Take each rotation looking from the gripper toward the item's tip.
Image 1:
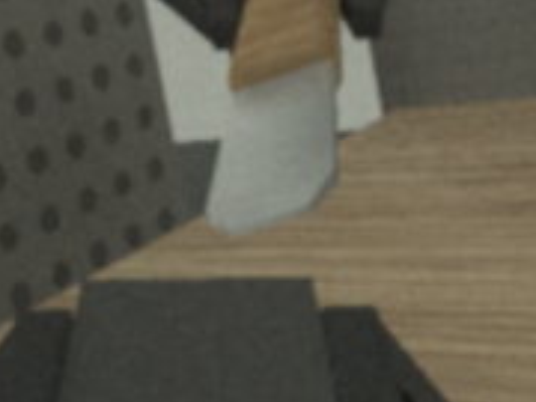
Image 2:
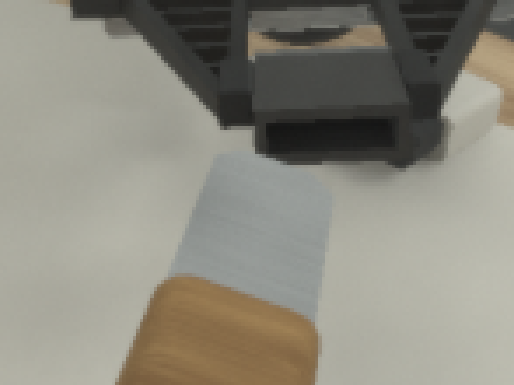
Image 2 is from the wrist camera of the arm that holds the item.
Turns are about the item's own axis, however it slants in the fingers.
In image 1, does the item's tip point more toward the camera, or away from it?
Toward
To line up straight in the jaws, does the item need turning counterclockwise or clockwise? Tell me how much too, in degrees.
18.2 degrees counterclockwise
